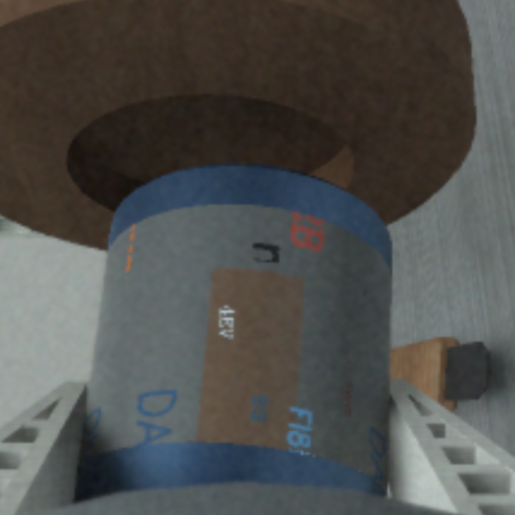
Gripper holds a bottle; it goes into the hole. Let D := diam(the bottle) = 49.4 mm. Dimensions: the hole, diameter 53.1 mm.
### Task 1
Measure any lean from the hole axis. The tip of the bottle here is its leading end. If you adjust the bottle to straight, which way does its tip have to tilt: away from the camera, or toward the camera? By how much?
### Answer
Toward the camera, 6 degrees
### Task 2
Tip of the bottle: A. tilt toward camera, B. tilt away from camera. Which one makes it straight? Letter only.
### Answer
A
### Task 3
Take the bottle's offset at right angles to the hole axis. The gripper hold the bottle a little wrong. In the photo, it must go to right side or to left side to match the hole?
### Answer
Left side
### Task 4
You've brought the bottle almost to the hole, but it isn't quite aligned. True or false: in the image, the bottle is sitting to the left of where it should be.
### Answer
False
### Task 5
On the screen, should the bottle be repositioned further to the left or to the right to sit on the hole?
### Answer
It should be repositioned further to the left.
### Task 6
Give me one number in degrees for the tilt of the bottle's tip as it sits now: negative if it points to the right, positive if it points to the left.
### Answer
-5°
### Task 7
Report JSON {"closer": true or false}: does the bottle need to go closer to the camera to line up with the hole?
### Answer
{"closer": false}
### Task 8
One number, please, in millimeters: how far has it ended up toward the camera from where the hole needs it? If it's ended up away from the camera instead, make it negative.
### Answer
+6.0 mm
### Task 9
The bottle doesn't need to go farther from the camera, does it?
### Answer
Yes, it does.
